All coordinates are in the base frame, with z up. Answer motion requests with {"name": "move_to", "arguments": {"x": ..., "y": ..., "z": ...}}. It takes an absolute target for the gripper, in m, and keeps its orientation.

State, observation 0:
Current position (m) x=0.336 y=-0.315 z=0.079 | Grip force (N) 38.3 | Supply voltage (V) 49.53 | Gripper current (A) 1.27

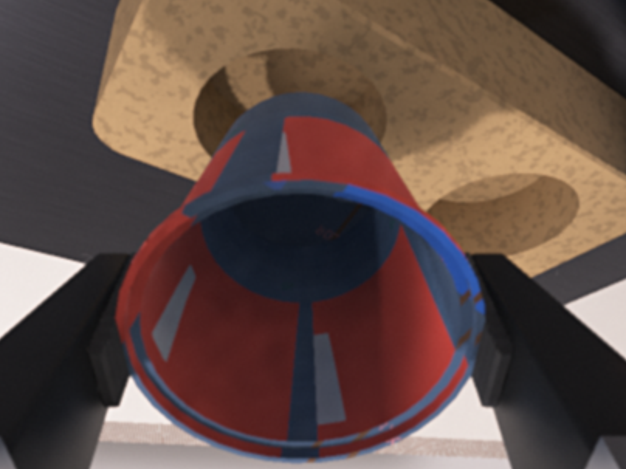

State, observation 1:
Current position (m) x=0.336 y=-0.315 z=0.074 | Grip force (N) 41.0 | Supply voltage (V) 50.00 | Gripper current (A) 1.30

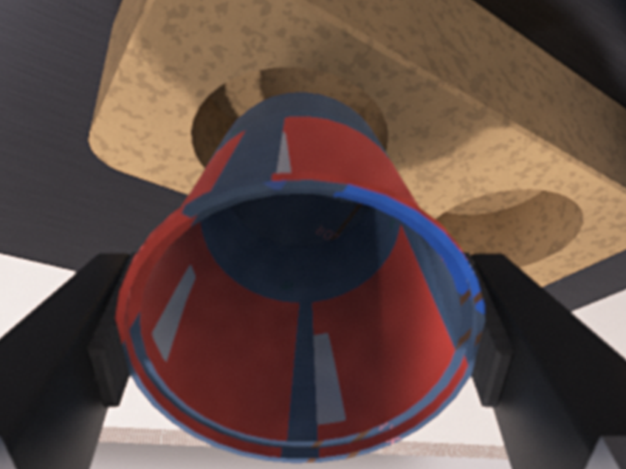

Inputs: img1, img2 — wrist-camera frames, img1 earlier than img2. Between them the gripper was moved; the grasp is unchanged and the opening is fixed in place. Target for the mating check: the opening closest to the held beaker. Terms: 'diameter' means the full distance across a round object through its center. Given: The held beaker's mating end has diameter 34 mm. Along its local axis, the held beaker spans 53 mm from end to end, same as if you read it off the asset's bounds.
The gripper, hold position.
{"name": "move_to", "arguments": {"x": 0.336, "y": -0.315, "z": 0.074}}
